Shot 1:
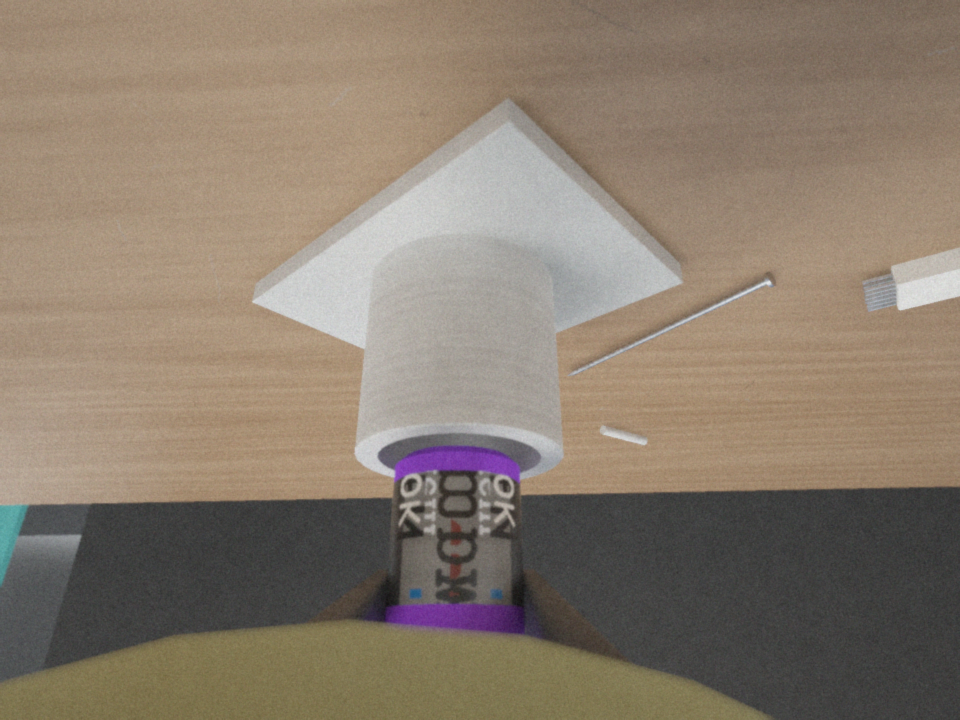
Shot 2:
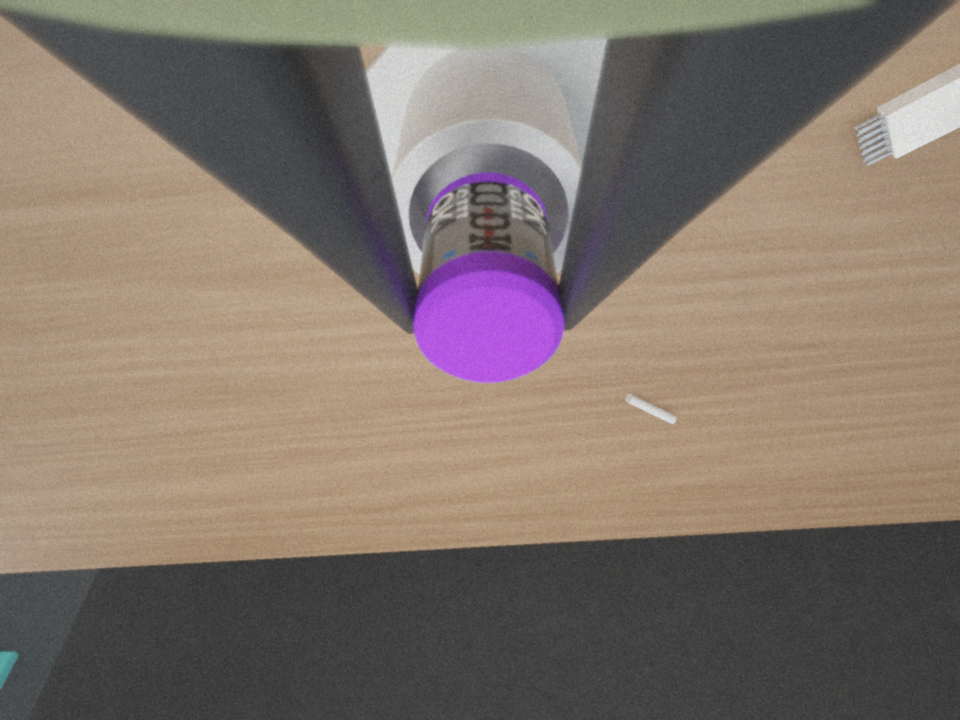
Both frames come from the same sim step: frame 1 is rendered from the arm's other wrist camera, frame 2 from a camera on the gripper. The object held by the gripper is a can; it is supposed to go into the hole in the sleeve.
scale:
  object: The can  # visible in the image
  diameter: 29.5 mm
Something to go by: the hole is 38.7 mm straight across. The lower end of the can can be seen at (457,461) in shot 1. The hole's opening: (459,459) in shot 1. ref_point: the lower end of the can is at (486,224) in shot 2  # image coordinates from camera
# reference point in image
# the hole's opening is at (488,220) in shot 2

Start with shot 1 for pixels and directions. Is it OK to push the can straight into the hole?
Yes. It's lined up and straight, so push it straight in.
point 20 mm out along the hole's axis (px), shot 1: (458,547)
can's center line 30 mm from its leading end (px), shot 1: (455,596)
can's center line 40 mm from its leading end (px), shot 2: (489,336)
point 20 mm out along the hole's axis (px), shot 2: (489,270)
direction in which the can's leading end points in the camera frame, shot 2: [0.00, -0.71, 0.70]
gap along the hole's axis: 0.2 mm
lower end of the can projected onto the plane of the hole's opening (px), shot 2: (486,224)
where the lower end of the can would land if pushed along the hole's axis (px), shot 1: (457,461)
